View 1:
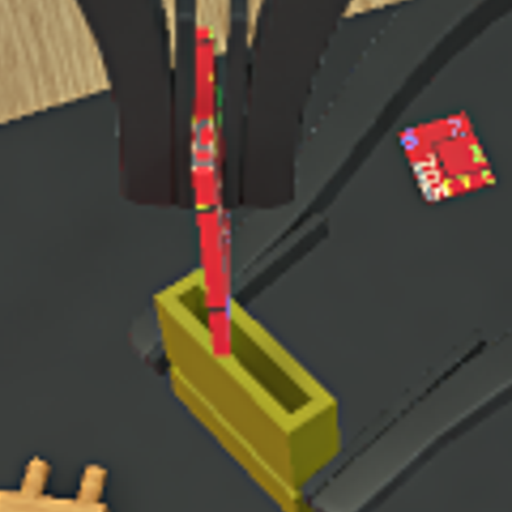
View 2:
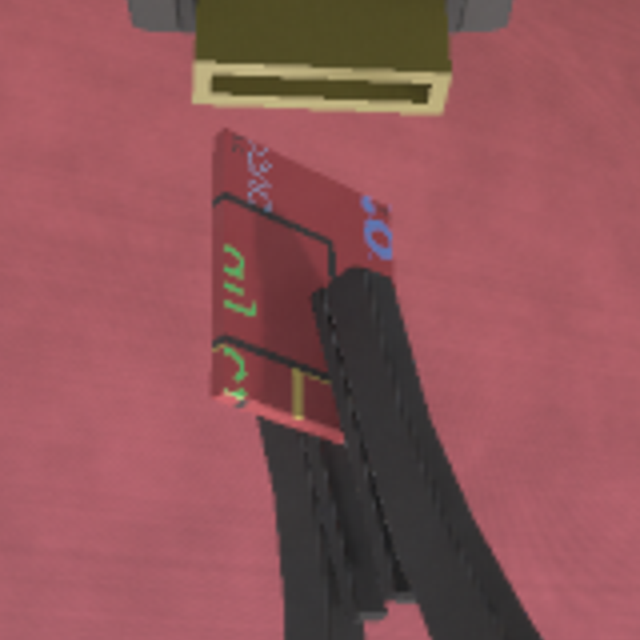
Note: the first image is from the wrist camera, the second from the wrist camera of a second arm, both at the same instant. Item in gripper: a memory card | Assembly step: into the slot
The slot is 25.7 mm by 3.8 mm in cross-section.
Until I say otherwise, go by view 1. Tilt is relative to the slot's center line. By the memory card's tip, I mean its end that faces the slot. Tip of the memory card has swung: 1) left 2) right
1
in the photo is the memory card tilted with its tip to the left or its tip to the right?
left
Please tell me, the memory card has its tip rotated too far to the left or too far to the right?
Too far to the left.
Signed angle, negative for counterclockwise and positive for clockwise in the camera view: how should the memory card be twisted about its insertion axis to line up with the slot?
-36.0°
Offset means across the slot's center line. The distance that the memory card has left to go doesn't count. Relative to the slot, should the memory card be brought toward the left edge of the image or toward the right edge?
It should be brought toward the right edge.
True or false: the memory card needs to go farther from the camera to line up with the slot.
False
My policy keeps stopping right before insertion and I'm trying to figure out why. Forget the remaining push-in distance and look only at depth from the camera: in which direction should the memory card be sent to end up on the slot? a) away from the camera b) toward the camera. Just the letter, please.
b
